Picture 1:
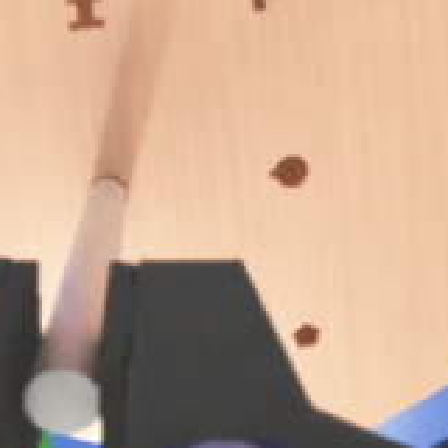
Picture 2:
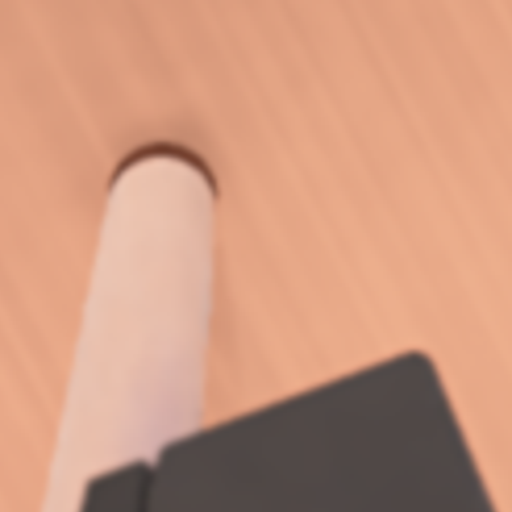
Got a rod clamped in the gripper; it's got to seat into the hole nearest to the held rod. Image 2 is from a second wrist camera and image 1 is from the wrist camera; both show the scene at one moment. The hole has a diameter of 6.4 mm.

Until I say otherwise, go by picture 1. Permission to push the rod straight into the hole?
Yes. It's lined up and straight, so guide it straight in.
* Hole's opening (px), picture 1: [108, 194]
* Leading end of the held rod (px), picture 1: [107, 198]
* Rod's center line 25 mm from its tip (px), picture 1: [96, 251]
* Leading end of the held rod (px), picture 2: [161, 211]
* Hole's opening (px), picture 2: [162, 196]
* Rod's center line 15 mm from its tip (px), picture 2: [147, 315]
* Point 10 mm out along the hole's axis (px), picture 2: [153, 259]
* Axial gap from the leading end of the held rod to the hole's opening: 0.24 cm
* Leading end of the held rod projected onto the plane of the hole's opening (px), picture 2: [163, 197]
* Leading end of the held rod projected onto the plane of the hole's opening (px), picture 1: [108, 194]
